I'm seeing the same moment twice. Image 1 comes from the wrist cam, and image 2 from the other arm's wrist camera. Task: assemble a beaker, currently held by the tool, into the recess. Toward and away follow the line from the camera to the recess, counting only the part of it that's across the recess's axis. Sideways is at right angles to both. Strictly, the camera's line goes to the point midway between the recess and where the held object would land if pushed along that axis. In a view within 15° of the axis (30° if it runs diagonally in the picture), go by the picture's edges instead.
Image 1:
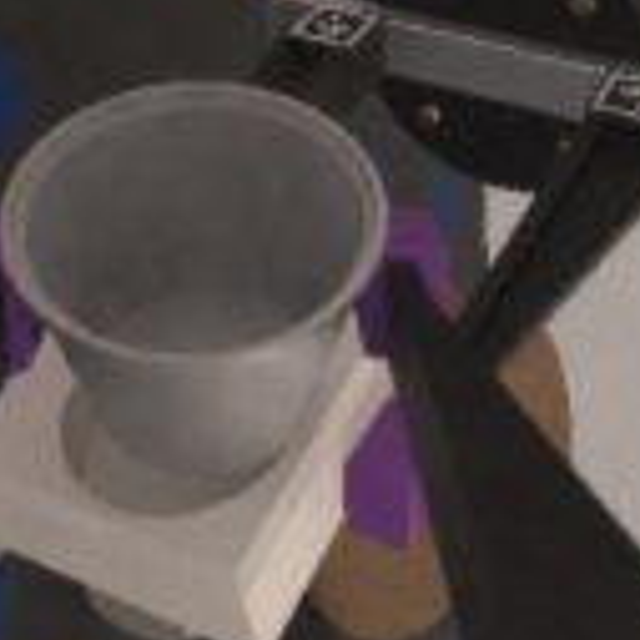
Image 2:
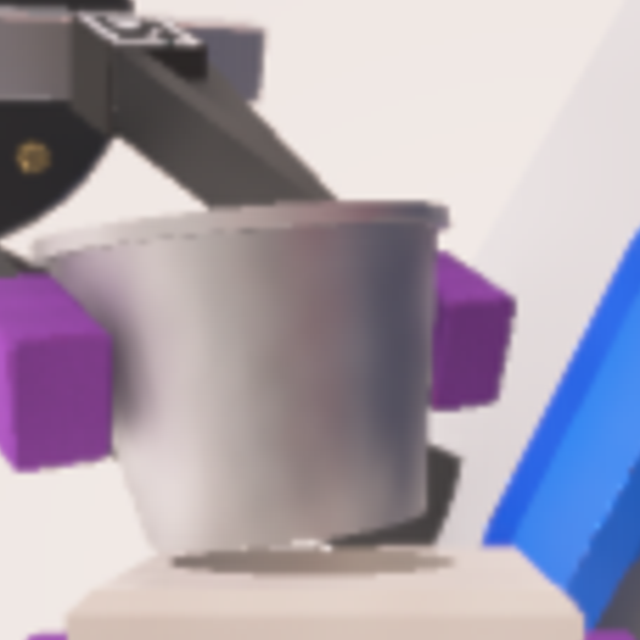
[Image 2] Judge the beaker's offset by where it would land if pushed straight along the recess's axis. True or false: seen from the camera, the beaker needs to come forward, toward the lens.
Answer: False
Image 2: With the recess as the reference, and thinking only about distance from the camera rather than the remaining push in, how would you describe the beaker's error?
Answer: Closer to the camera than the target
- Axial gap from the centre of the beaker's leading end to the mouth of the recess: 4.3 mm
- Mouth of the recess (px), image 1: [181, 408]
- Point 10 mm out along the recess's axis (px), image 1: [166, 364]
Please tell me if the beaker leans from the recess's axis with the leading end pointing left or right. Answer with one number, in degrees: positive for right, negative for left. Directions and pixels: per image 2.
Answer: +8
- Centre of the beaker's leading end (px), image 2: [289, 525]
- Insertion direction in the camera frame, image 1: [0.07, 0.71, 0.71]
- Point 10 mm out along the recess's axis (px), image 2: [315, 475]
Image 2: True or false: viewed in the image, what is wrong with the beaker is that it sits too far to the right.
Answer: False
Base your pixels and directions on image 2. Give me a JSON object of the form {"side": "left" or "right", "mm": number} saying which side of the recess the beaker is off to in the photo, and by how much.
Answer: {"side": "left", "mm": 2.9}
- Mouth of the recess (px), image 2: [315, 560]
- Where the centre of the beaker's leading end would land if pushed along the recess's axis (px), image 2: [289, 563]
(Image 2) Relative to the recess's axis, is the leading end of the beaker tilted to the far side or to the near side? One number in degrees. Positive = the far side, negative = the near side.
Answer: +3
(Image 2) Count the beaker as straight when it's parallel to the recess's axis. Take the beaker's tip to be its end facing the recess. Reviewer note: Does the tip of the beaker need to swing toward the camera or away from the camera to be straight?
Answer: The tip needs to swing 3° toward the camera.
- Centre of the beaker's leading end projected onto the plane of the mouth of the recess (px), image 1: [211, 394]
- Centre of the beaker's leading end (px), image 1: [206, 375]
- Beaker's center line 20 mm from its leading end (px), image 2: [263, 349]
